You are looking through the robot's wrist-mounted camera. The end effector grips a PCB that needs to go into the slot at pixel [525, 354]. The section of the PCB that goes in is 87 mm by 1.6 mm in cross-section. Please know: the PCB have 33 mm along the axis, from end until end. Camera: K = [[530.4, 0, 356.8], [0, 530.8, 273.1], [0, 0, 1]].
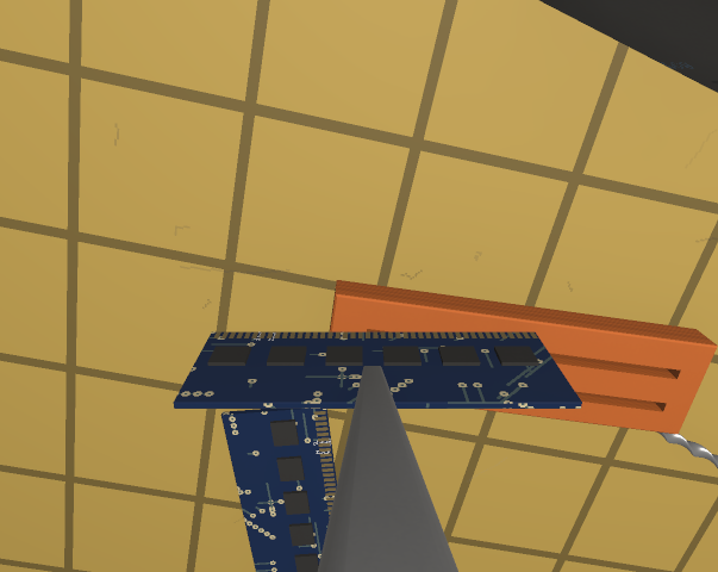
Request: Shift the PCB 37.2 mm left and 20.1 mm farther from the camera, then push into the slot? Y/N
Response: No. That move goes the wrong way. Roll the PCB 8 degrees clockwise, as seen from its tail end. Move the PCB 37.2 mm right and 20.1 mm farther from the camera. Then push it straight in.
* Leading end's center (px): (373, 333)
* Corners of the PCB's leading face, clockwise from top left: (219, 331), (527, 331), (526, 336), (220, 336)
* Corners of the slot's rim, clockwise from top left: (370, 329), (678, 369), (674, 379), (368, 338)
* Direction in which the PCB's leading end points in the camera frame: [0.00, -0.37, 0.93]
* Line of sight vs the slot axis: 34 degrees
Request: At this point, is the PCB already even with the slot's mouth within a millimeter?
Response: Yes
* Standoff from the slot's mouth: 0.1 mm
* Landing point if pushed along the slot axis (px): (373, 333)
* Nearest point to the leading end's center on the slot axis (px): (525, 354)
